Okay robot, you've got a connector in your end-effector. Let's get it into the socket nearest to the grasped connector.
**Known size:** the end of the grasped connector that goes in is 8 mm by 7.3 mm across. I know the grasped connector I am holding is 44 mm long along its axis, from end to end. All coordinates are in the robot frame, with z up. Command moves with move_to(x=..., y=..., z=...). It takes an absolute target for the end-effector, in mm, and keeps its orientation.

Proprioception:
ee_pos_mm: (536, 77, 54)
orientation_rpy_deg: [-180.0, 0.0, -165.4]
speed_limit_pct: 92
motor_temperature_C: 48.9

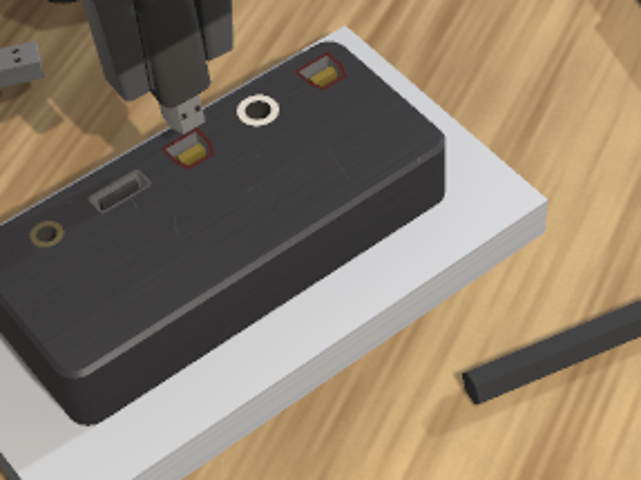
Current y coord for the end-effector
77 mm
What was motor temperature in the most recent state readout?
48.9 C
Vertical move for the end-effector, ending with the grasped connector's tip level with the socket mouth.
move_to(x=536, y=77, z=43)
